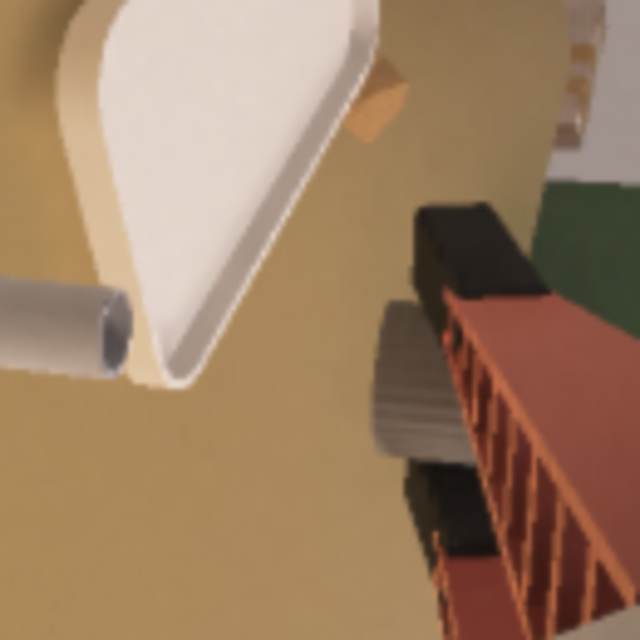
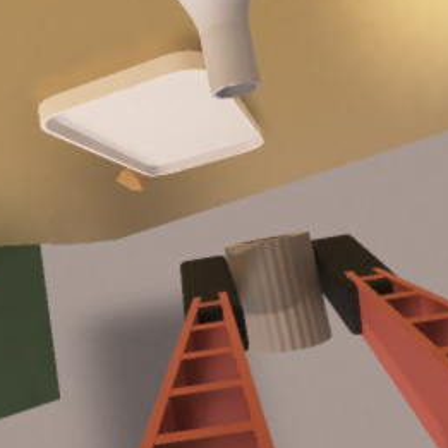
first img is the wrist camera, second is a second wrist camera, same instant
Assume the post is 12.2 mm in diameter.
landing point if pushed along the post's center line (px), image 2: (235, 87)
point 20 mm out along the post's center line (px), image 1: (265, 350)
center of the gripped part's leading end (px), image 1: (385, 377)
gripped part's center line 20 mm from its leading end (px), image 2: (285, 331)
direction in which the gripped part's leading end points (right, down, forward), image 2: [-0.18, -0.97, 0.14]
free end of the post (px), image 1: (117, 334)
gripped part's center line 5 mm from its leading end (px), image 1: (427, 381)
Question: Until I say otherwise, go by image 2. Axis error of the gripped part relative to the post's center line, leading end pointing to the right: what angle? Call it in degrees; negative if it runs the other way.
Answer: -1
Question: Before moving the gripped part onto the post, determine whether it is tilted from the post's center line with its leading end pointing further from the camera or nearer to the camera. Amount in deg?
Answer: nearer, 2 deg
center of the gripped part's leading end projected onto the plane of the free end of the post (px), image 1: (108, 347)
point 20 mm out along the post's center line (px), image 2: (252, 172)
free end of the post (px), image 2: (236, 90)
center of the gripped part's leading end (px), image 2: (265, 239)
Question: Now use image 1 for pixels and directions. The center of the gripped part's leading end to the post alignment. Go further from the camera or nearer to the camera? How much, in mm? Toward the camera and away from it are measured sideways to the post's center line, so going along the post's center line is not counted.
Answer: further, 3 mm
